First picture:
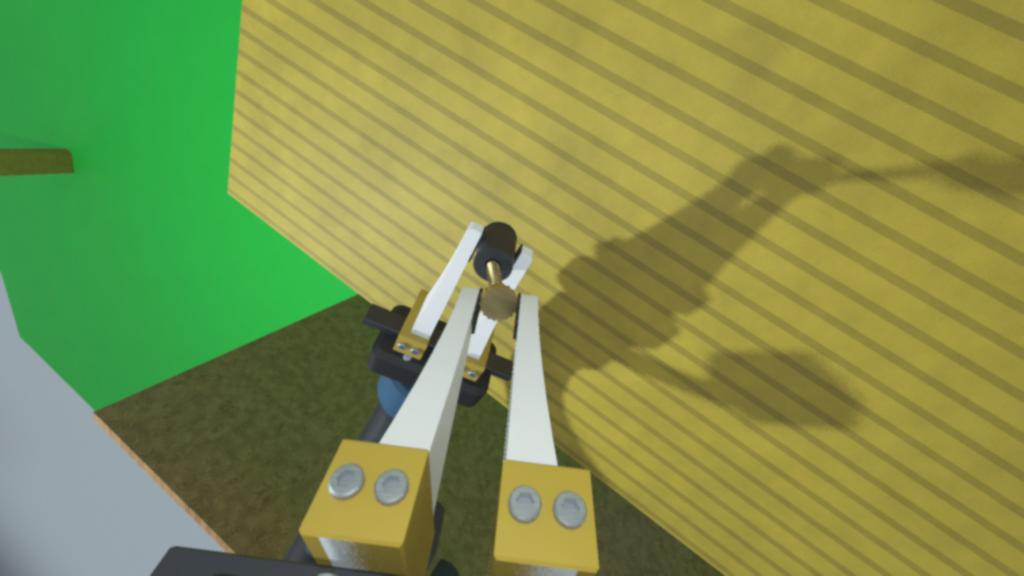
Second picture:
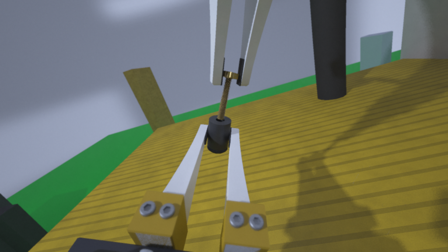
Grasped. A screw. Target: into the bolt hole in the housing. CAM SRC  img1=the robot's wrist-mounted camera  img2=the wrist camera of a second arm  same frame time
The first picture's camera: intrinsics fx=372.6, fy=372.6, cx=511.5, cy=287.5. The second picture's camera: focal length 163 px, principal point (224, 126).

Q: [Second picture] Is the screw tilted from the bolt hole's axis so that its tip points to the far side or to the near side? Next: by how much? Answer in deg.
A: 13 degrees to the near side

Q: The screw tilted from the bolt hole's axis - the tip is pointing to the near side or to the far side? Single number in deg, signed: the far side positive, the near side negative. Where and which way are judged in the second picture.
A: -13
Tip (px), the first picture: (492, 266)
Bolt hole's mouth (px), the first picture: (493, 265)
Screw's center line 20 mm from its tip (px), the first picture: (495, 285)
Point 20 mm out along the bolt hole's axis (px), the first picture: (487, 291)
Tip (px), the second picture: (220, 118)
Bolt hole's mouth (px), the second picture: (220, 119)
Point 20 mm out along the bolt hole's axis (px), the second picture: (222, 96)
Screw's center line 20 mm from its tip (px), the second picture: (225, 94)
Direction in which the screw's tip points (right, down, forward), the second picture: [-0.20, 0.95, 0.24]
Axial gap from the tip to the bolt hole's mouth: 1 mm
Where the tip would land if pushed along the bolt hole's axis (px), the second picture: (220, 119)
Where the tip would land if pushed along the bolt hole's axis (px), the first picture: (492, 266)

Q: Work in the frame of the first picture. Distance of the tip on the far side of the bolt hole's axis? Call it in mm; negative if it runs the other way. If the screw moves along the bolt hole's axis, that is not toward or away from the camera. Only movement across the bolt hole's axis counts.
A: 0
